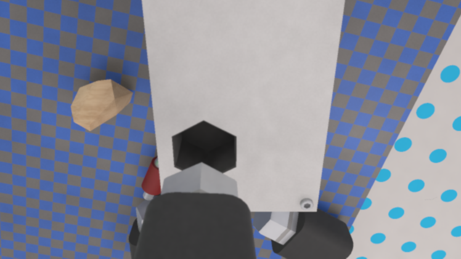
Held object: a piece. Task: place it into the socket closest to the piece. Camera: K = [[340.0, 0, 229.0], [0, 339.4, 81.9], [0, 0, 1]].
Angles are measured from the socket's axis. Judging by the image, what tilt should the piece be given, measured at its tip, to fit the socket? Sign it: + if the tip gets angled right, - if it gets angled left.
2°

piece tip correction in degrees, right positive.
2

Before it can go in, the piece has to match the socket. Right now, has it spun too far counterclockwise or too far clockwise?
clockwise

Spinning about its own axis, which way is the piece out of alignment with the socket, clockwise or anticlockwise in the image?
It's out clockwise.
